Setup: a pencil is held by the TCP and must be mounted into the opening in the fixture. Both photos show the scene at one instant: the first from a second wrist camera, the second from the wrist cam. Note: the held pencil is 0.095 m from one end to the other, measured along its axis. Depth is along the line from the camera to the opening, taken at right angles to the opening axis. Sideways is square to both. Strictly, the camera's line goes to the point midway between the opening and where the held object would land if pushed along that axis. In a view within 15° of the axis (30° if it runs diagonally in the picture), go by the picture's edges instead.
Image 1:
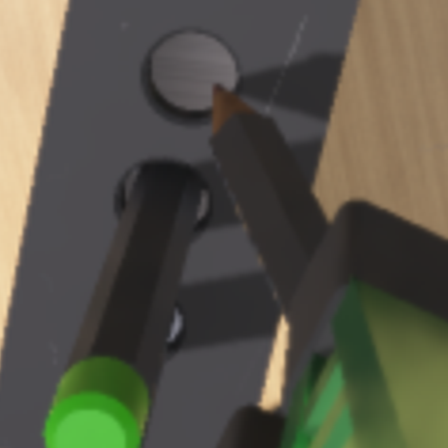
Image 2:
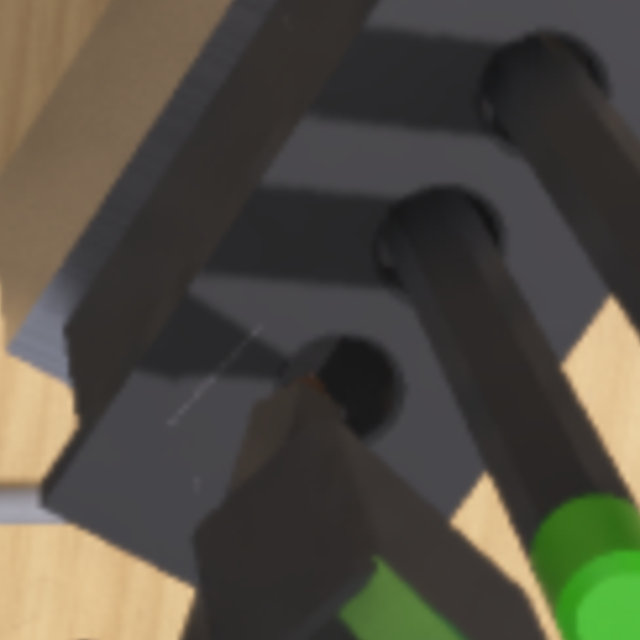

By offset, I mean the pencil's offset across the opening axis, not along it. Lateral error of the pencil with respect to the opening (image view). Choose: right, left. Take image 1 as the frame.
Right
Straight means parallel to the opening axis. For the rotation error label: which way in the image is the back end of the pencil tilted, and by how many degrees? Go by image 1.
Right, 15°
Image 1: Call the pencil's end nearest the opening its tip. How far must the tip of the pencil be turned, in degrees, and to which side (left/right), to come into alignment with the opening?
15 degrees, right
